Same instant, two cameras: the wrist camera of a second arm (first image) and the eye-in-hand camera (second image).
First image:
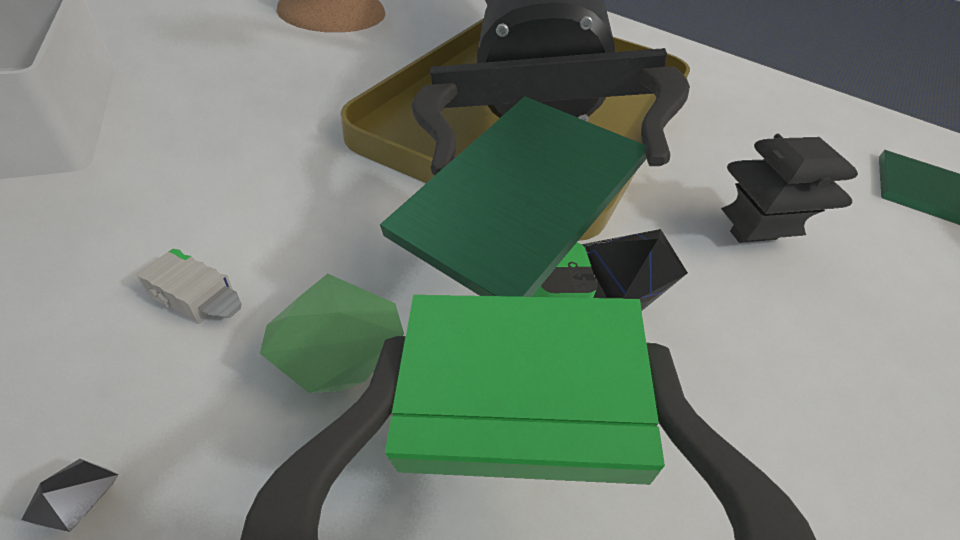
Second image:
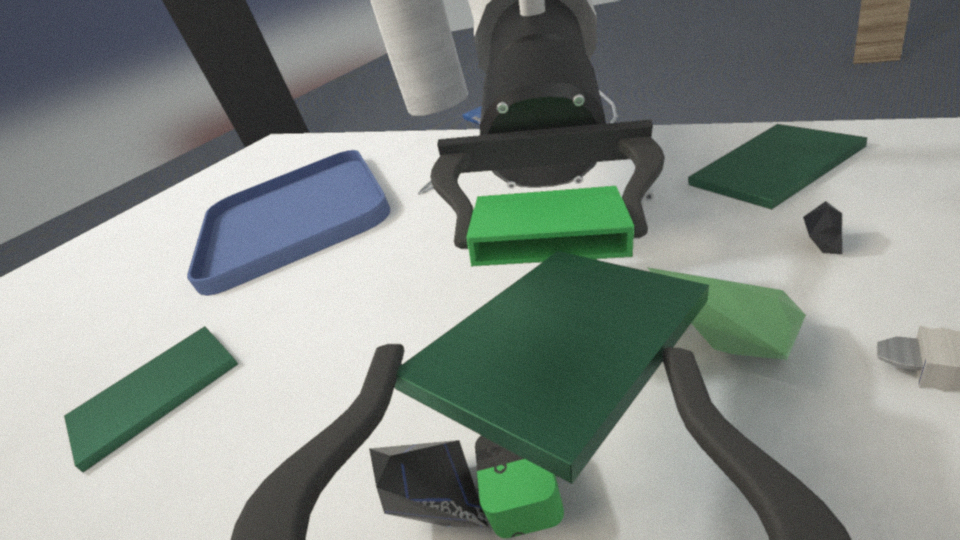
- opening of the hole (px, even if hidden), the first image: (524, 308)
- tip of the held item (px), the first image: (442, 268)
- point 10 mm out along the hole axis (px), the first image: (524, 279)
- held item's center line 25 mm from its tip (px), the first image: (492, 218)
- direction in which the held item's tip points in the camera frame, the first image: [-0.61, 0.66, -0.43]
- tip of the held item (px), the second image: (626, 273)
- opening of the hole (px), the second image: (549, 247)
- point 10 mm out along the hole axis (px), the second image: (550, 260)
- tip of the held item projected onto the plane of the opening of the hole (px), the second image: (618, 251)
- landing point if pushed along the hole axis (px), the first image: (436, 313)

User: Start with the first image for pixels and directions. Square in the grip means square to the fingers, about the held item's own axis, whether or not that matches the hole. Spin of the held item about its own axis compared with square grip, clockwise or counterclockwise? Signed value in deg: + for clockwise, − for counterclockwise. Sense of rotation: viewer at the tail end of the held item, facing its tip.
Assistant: -4

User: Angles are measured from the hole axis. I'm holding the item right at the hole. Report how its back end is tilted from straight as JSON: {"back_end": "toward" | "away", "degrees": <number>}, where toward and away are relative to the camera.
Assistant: {"back_end": "toward", "degrees": 6}

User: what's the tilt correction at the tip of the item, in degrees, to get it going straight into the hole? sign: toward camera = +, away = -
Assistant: +6°

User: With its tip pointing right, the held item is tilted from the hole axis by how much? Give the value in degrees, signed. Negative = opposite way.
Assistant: -34

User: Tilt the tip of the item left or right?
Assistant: Right

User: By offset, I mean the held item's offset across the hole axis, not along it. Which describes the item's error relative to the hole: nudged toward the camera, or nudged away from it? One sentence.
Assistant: It's nudged away from the camera.

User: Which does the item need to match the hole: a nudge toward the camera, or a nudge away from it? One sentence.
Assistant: It needs a nudge toward the camera.

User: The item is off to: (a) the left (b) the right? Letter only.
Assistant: a
